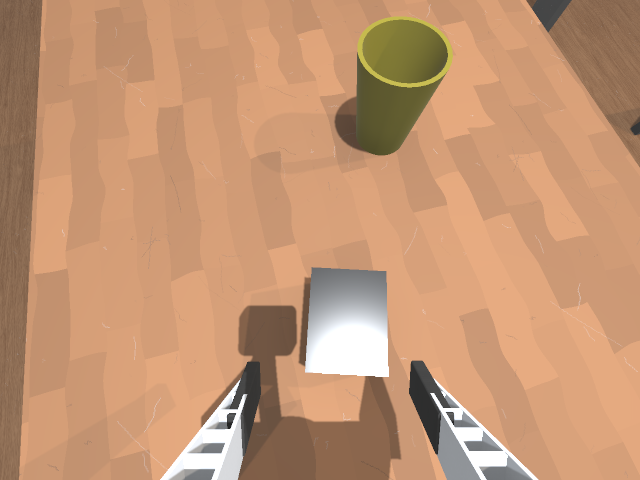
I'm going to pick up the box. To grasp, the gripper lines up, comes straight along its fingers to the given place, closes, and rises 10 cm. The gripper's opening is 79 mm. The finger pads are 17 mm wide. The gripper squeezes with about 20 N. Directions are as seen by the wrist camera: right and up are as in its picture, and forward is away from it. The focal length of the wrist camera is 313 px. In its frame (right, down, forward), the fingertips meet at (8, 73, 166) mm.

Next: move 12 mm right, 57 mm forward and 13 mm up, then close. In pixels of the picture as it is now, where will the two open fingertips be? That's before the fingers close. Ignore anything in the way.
(293, 324) and (403, 323)

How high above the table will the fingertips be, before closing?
30 mm

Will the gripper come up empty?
No
